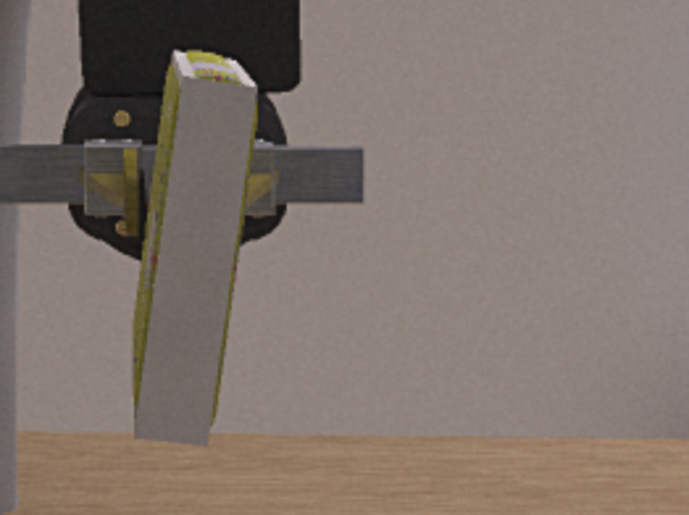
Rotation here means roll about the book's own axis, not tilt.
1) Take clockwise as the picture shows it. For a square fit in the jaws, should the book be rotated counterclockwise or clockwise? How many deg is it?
counterclockwise, 8.2°

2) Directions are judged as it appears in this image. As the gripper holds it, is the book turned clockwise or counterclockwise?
clockwise

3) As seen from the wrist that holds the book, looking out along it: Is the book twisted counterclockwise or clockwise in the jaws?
counterclockwise

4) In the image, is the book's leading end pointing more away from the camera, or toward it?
toward

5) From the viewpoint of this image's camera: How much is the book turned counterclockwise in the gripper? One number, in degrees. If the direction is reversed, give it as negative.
-8.2
